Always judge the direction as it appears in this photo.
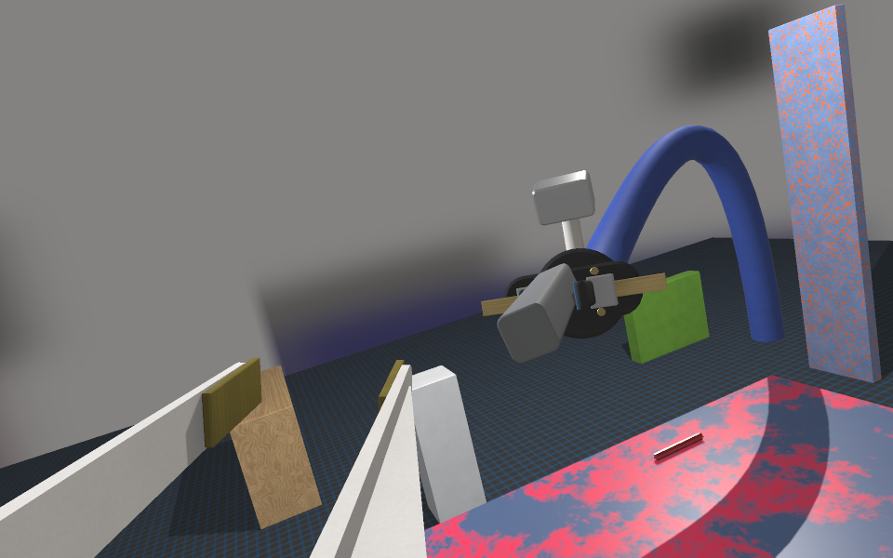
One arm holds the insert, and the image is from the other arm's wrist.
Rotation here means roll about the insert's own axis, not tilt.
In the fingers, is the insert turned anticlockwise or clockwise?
anticlockwise
